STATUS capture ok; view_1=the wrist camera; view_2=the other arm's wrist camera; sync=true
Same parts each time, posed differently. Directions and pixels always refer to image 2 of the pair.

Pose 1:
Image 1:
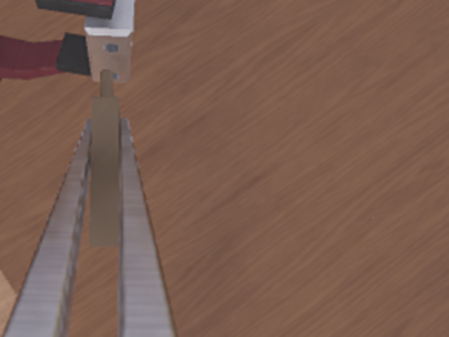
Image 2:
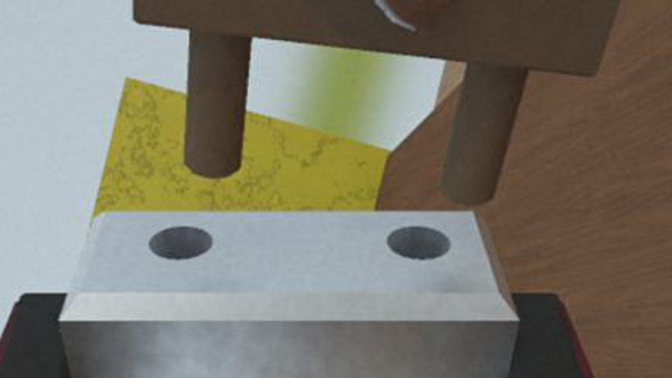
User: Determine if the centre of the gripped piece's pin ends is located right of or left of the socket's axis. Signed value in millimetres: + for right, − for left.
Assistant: 3.8
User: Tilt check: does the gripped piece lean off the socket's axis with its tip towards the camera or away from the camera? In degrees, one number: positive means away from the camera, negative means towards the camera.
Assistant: -4
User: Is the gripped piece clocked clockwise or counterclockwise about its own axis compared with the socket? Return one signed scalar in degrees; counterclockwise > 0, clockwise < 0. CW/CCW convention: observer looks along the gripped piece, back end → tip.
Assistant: 0

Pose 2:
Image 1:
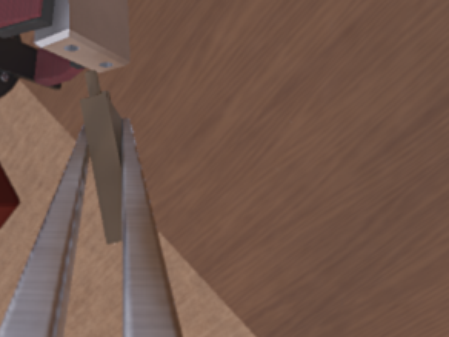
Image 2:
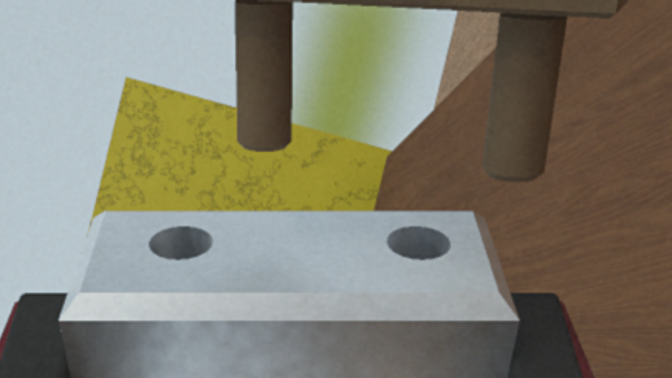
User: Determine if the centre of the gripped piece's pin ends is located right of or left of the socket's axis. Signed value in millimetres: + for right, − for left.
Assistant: 7.7
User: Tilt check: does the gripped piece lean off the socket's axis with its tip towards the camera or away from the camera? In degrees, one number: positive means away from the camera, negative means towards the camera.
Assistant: -12
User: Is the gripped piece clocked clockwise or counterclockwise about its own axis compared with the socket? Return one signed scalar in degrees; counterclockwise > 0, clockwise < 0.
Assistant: -24

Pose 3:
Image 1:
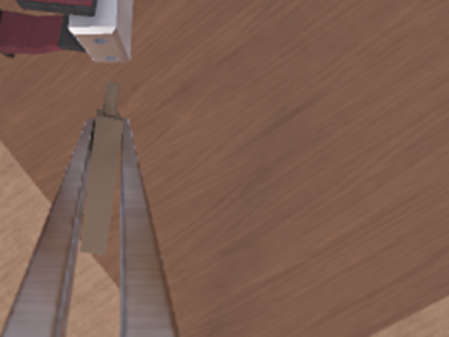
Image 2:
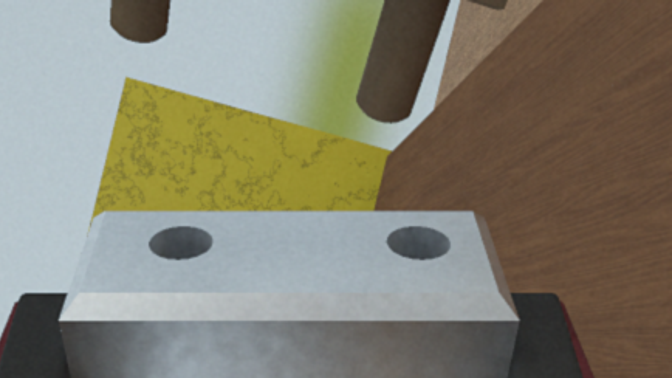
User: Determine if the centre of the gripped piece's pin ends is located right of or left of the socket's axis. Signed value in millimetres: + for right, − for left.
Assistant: -3.8
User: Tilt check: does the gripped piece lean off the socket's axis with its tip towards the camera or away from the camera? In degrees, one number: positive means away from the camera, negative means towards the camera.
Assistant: 7
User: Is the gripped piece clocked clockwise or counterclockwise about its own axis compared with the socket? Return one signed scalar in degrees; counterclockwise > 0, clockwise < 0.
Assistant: -13

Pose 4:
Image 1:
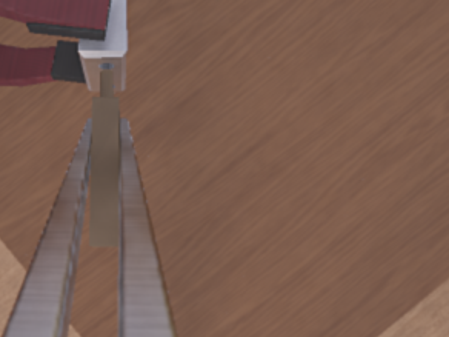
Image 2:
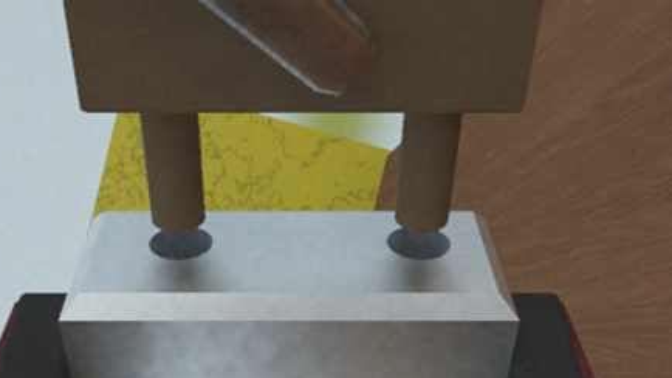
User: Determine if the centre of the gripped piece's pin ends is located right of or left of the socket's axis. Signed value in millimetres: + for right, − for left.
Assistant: 0.0
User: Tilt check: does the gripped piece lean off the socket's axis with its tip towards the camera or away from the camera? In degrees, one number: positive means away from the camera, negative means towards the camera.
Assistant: 0
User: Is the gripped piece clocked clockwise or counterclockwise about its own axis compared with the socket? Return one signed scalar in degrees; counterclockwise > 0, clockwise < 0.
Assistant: 0

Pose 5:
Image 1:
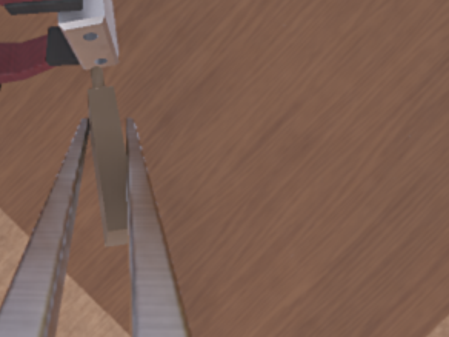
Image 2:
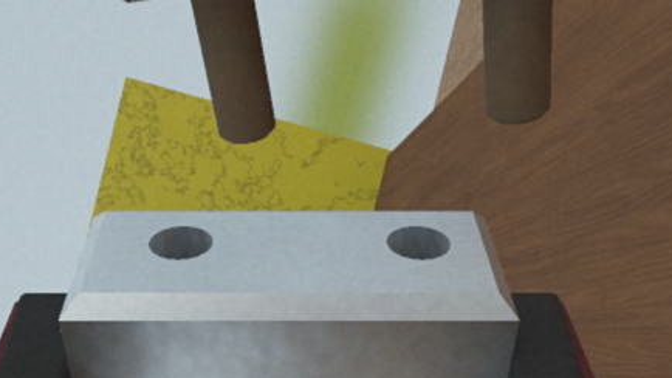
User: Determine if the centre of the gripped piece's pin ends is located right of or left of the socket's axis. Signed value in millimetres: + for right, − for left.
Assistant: 7.0
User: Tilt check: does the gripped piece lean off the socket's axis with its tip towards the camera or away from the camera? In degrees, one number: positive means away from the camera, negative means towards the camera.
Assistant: -4
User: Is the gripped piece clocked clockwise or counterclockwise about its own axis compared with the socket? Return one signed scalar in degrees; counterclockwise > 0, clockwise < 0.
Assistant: -12

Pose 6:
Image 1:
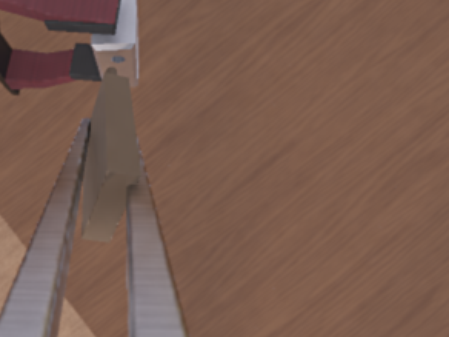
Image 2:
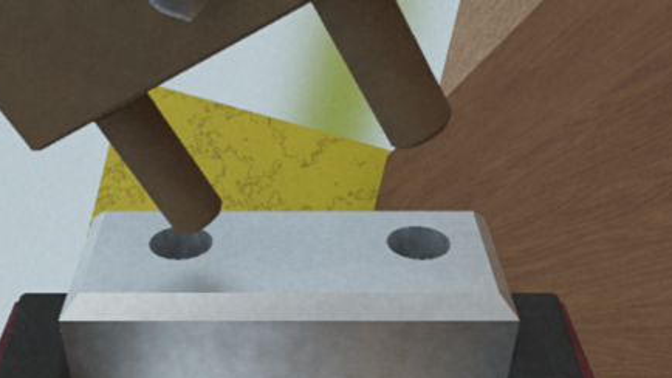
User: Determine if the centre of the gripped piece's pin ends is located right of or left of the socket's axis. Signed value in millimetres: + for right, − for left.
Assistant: 0.2
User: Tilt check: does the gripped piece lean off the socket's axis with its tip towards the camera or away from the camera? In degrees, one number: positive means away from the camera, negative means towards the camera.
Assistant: -6
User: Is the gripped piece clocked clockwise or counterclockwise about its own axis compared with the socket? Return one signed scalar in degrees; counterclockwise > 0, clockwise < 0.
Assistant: -22
